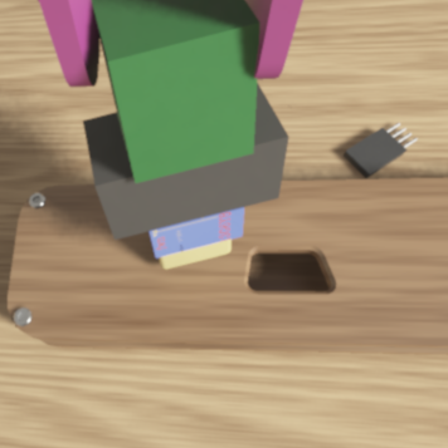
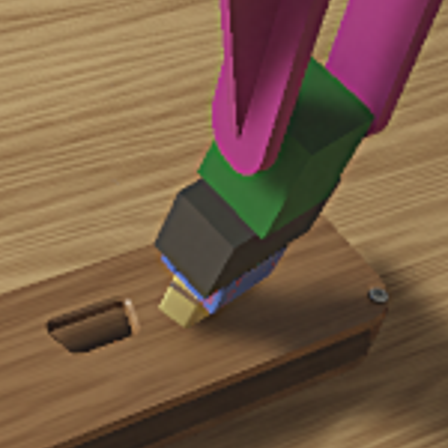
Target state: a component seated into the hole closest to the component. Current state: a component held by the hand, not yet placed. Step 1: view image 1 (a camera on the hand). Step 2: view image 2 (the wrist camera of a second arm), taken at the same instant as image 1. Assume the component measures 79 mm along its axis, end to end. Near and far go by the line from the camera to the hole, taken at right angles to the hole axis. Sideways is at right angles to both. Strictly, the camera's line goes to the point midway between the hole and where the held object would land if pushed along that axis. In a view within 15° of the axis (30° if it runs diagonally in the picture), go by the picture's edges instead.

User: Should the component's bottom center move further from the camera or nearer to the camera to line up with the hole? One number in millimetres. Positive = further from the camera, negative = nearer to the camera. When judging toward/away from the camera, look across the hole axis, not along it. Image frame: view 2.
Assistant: -11.9

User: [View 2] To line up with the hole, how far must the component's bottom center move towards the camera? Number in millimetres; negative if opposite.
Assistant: 11.9

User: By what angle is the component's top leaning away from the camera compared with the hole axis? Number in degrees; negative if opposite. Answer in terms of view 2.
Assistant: -6.0

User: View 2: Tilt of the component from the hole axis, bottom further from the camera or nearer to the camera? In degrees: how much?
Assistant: Further, 6.0°

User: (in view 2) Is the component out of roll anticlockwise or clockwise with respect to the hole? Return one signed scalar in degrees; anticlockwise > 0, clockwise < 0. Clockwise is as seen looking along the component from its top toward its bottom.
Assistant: 13.9

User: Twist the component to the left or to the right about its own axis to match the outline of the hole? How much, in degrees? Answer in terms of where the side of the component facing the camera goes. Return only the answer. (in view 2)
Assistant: Left, 13.9°

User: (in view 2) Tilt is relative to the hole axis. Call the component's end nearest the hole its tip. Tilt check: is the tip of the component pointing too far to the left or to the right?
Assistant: left

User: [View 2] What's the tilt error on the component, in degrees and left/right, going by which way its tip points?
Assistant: 9.5° left

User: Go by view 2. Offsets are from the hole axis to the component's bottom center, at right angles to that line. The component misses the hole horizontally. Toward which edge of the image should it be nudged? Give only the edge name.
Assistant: left

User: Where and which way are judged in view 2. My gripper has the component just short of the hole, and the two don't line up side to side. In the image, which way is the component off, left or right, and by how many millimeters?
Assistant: Right, 23.8 mm

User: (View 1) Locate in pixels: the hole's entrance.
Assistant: [287, 269]

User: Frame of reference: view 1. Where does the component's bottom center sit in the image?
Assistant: [192, 247]

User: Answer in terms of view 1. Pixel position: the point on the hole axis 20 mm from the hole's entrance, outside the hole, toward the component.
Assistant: [305, 247]

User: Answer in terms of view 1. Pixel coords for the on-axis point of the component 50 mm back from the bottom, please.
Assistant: [179, 130]

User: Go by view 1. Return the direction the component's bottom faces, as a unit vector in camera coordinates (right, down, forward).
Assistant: [0.17, 0.62, 0.77]

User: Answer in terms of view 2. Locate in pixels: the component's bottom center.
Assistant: [195, 303]

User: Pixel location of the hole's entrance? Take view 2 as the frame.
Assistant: [96, 326]

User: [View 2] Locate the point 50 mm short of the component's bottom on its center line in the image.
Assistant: [261, 186]

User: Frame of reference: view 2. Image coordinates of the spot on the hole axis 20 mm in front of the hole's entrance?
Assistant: [104, 273]

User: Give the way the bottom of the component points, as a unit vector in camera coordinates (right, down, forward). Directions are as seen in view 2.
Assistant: [-0.21, 0.64, 0.74]

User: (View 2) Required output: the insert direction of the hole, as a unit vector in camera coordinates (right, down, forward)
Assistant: [-0.07, 0.75, 0.66]

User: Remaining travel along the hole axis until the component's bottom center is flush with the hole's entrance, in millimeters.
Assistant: 2.5 mm

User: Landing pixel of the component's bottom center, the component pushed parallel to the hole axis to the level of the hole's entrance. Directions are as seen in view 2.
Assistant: [194, 309]

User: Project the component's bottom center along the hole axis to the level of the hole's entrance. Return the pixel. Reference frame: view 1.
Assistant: [191, 250]

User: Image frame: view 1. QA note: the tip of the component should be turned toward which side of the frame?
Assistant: Left

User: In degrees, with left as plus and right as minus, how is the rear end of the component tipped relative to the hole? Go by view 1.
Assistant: +7.9°
